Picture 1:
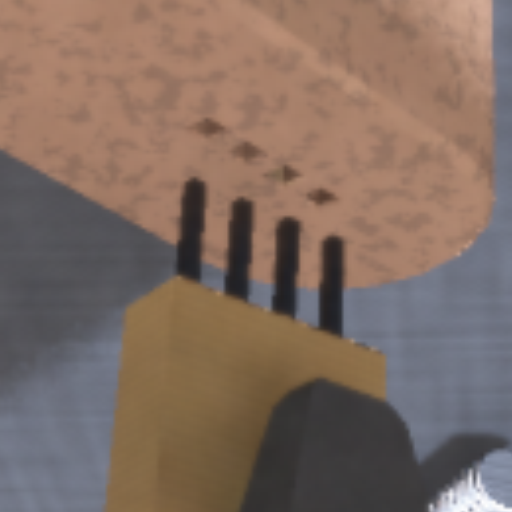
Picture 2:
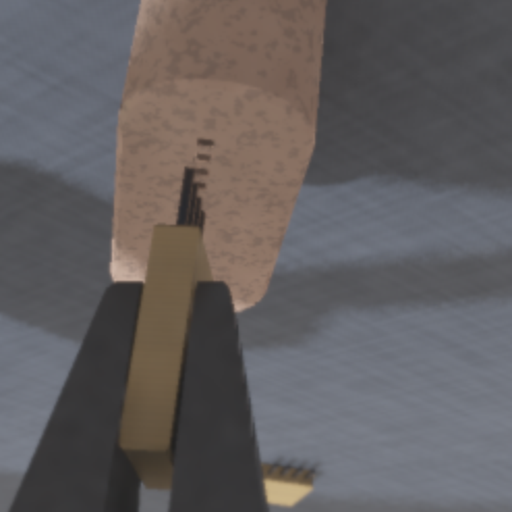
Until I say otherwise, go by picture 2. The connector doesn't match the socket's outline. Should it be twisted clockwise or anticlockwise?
clockwise
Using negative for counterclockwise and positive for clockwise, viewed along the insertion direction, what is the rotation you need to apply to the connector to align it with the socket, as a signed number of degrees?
+11°
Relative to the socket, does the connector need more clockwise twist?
Yes.
